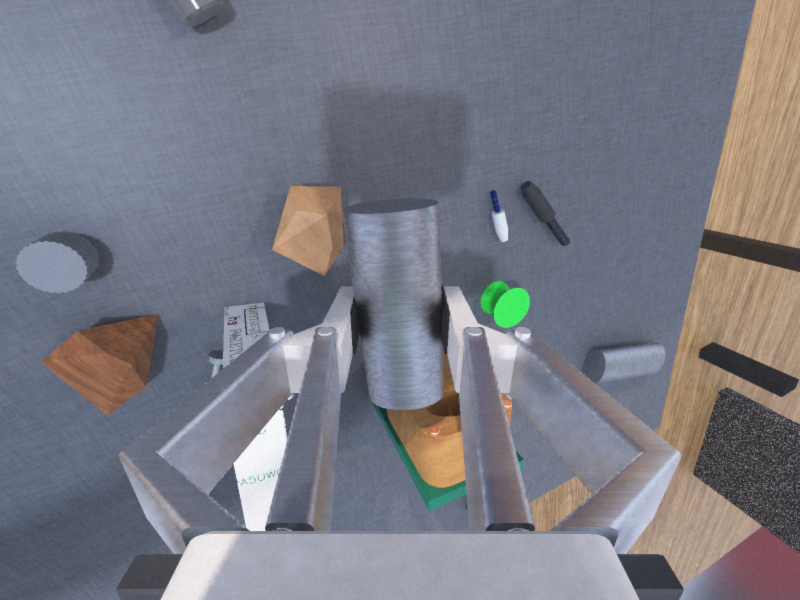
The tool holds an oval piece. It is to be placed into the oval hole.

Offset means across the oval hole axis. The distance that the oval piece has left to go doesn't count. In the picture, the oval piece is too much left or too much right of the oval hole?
Too much left

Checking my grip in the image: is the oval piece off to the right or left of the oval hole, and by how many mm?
Left, 23.8 mm

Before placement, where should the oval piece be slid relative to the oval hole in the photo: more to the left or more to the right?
It should be slid more to the right.

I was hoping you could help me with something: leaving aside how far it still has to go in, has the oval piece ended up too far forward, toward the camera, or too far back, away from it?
forward

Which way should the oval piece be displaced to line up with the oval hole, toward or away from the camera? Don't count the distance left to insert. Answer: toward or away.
away

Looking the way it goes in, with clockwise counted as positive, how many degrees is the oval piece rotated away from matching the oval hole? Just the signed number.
+22.8
